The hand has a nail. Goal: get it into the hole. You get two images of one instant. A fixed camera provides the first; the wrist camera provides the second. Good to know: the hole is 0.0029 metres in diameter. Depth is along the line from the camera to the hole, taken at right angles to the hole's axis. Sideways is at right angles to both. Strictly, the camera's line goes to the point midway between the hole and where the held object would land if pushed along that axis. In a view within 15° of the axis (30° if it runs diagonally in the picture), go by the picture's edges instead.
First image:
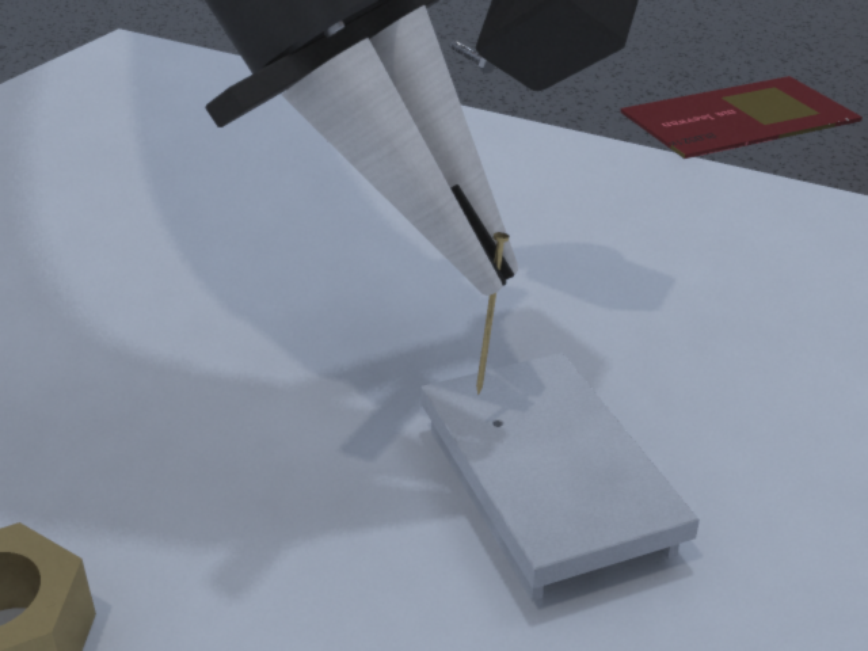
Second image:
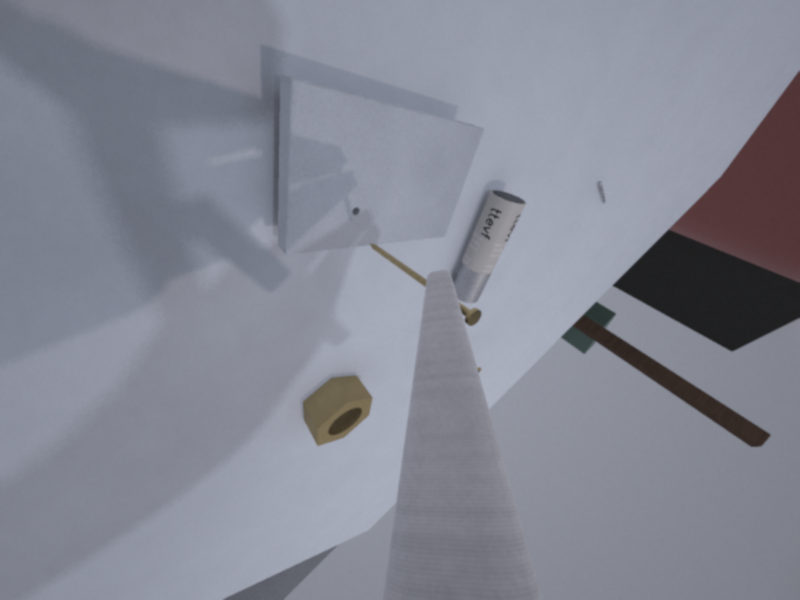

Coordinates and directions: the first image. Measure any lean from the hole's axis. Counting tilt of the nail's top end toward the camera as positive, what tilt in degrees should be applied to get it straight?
9.0°
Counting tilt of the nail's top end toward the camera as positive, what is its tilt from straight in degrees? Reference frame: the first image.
-9.0°
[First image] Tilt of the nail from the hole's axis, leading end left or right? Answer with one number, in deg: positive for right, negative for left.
-5.2
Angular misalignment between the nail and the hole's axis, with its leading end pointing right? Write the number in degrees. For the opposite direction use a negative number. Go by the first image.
-5.2
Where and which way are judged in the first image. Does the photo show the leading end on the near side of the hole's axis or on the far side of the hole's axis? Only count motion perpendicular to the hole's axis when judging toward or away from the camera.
near side
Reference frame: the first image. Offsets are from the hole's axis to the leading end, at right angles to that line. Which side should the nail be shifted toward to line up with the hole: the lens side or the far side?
the far side
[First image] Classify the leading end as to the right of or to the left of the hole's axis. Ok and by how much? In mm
left, 5.8 mm
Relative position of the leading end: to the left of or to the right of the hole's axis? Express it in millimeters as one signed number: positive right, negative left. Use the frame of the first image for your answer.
-5.8
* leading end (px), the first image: (478, 394)
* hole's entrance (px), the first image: (497, 423)
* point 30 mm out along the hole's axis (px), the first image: (502, 337)
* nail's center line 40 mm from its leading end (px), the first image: (497, 263)
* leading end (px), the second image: (370, 243)
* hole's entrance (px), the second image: (356, 211)
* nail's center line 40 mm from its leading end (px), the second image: (450, 301)
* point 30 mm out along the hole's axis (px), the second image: (410, 254)
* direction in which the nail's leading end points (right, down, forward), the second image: [-0.55, -0.47, 0.69]
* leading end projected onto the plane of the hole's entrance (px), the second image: (352, 228)
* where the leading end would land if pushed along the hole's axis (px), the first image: (477, 426)
